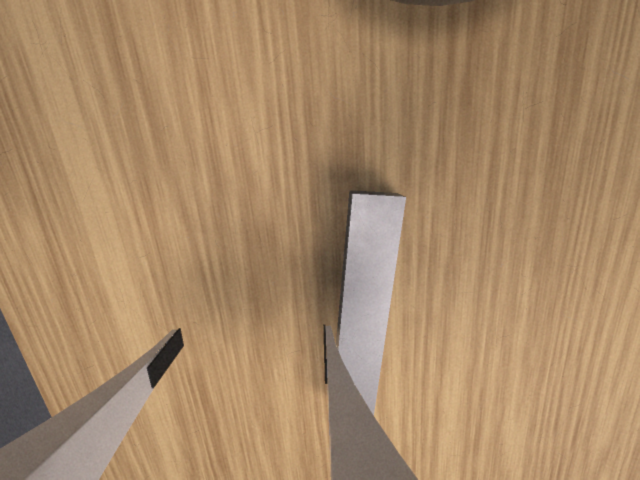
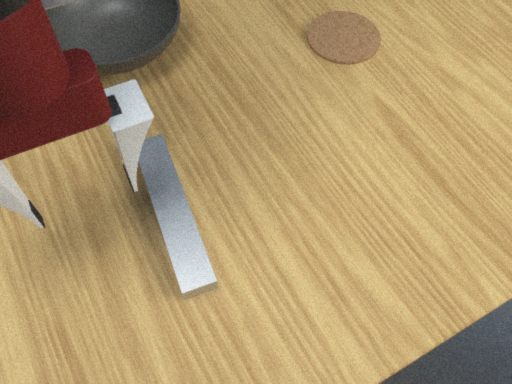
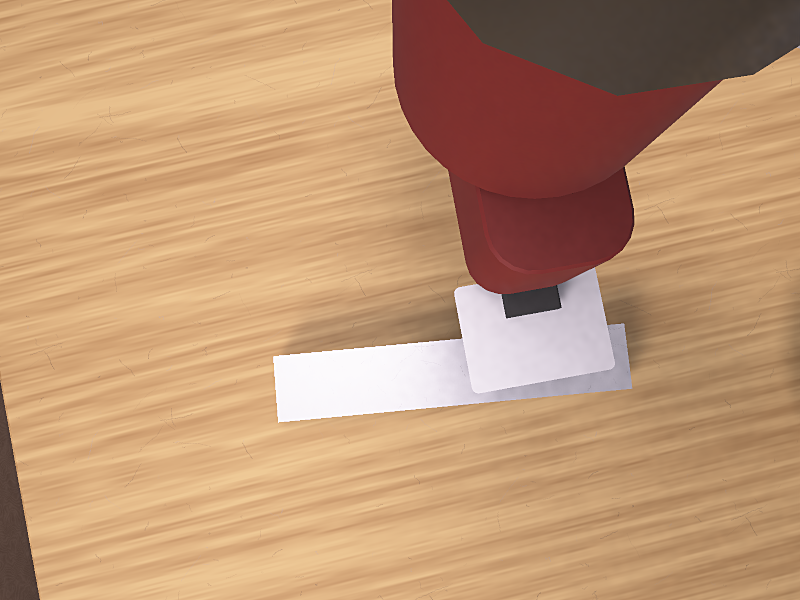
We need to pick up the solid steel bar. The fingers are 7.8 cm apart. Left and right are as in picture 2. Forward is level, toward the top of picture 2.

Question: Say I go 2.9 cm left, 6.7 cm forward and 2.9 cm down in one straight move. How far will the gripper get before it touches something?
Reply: All the way
